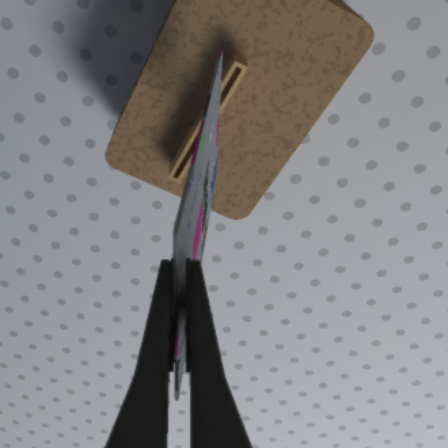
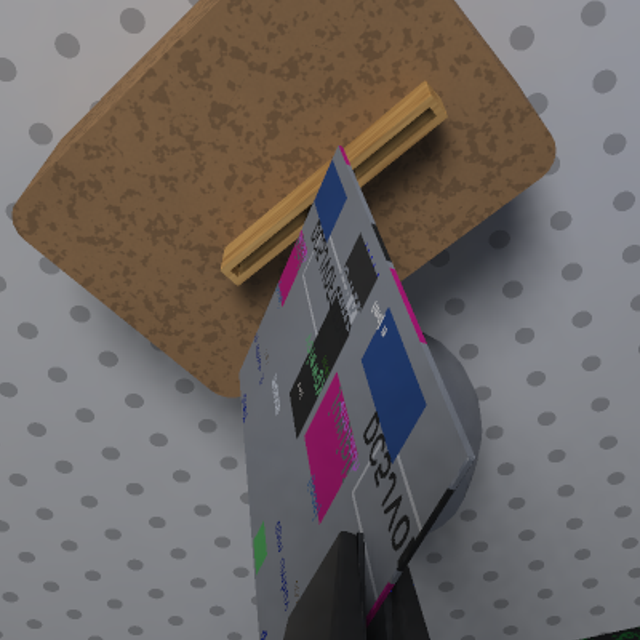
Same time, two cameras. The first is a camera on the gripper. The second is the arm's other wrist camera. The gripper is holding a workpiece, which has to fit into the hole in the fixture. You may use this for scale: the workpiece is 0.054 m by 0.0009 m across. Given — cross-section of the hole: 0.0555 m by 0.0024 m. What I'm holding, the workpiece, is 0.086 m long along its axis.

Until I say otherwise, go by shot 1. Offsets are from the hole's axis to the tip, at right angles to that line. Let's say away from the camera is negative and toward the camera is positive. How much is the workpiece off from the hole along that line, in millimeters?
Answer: +11 mm

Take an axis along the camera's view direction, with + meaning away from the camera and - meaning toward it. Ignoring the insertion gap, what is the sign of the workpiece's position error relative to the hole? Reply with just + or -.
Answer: -

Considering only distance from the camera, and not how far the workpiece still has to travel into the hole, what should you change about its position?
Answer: Move it farther from the camera

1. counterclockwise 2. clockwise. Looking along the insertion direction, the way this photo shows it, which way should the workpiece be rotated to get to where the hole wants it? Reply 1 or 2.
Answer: 2

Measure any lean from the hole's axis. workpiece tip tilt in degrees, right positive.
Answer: 6

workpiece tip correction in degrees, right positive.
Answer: -6

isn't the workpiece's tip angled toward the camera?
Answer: yes

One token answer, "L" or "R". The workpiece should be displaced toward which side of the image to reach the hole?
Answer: L

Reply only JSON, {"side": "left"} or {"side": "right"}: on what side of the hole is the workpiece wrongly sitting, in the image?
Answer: {"side": "right"}

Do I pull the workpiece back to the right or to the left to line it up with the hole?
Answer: left
